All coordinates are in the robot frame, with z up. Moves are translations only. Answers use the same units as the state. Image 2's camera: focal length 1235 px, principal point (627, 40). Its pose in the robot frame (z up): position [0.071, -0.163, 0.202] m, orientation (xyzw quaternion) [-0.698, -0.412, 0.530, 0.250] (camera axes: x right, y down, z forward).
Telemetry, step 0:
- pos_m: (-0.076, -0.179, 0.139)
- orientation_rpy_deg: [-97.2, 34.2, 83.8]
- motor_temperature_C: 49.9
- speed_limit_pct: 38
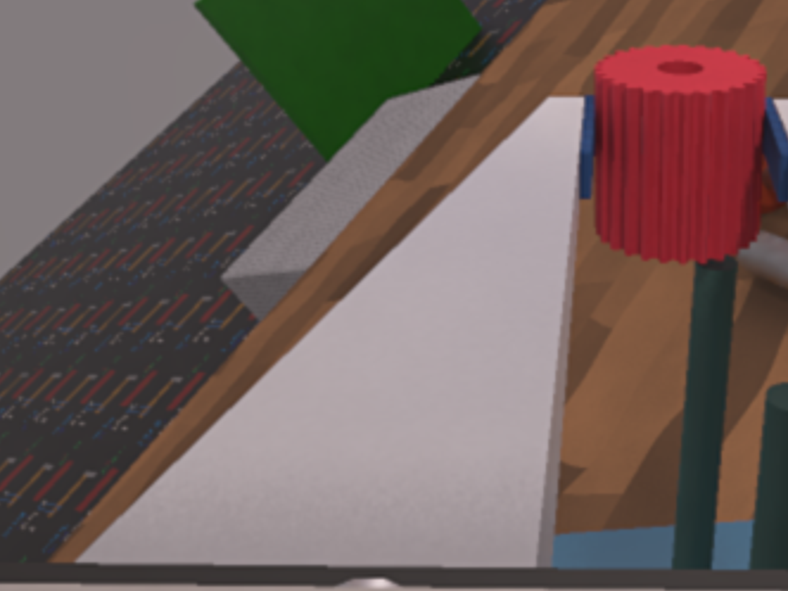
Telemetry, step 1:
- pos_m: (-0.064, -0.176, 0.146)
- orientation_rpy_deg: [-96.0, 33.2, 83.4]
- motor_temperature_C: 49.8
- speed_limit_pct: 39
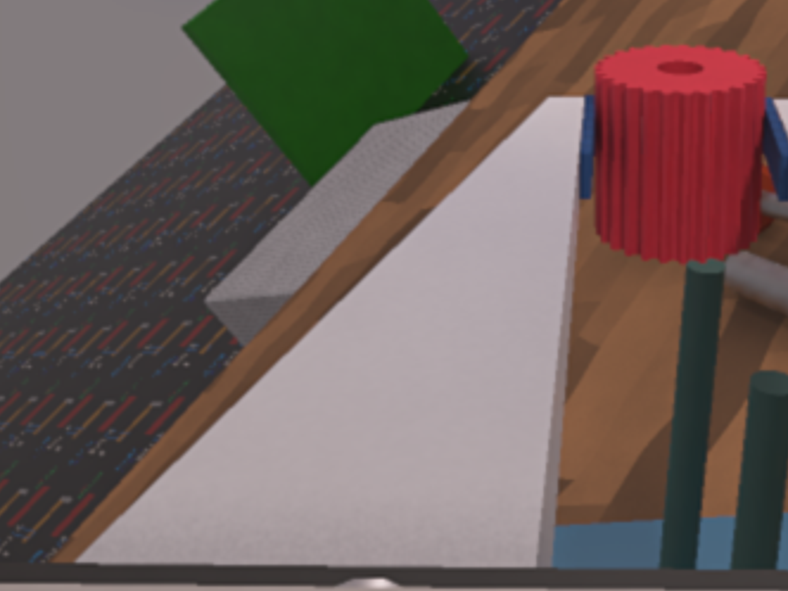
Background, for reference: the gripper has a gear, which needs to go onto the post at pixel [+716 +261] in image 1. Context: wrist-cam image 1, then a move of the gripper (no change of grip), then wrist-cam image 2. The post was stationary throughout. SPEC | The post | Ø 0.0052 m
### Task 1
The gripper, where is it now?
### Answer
(-0.064, -0.176, 0.146)
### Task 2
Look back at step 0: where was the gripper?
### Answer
(-0.076, -0.179, 0.139)
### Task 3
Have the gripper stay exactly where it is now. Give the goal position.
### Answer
(-0.064, -0.176, 0.146)
